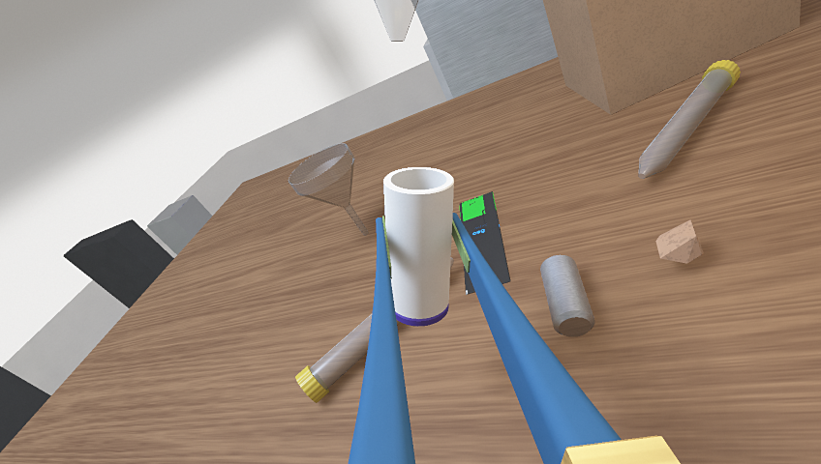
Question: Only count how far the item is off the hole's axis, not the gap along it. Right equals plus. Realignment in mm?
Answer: 5.8 mm
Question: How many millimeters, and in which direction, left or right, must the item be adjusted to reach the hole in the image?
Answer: 5.8 mm, right
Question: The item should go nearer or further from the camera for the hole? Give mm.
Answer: Further, 4.9 mm.
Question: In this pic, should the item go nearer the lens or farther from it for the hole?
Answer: Farther
